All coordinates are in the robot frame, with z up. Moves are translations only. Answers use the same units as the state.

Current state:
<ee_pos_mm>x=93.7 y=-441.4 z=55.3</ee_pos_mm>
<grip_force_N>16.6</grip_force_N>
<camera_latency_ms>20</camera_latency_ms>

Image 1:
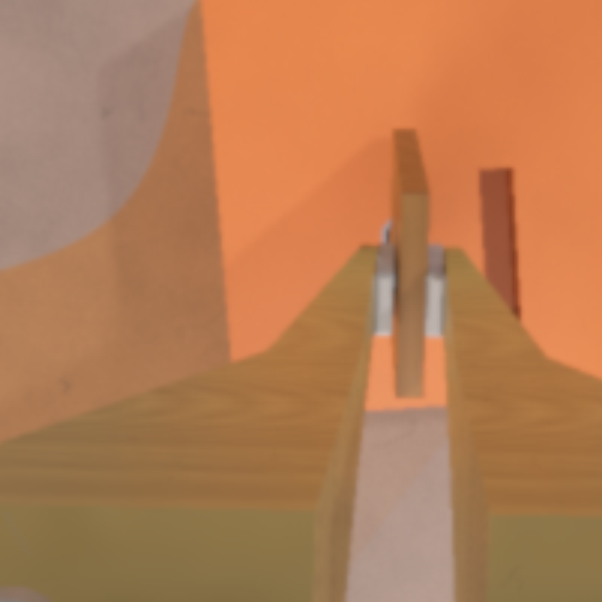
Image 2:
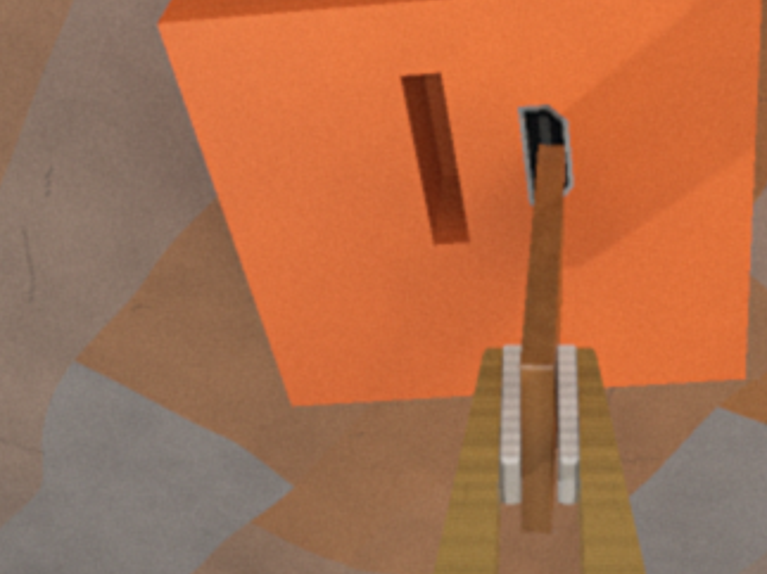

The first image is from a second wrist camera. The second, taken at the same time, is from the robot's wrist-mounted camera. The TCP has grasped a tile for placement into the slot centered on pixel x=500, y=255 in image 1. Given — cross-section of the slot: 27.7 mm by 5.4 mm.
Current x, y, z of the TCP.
x=93.7 y=-441.4 z=55.3
